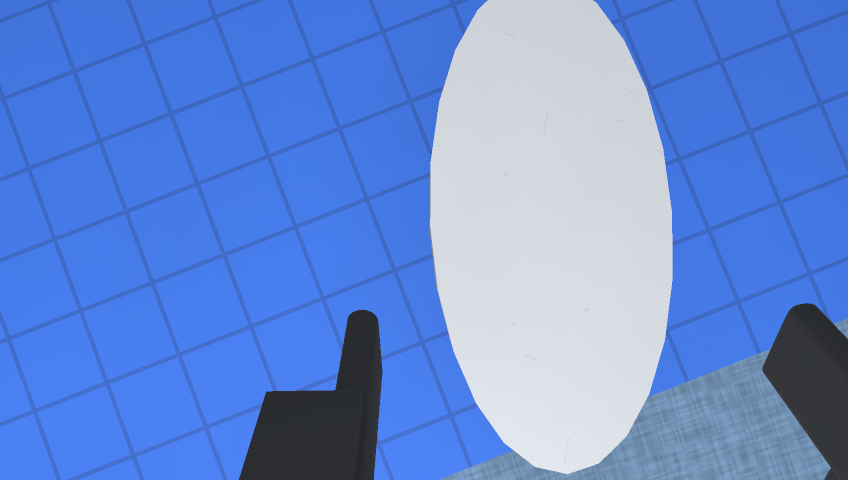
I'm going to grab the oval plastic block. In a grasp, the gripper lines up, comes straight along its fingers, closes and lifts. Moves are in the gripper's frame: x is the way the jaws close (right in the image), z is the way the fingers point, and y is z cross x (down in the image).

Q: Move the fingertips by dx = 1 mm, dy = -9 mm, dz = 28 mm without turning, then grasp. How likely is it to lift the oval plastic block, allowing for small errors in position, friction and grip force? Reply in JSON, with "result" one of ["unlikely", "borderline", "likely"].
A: {"result": "borderline"}
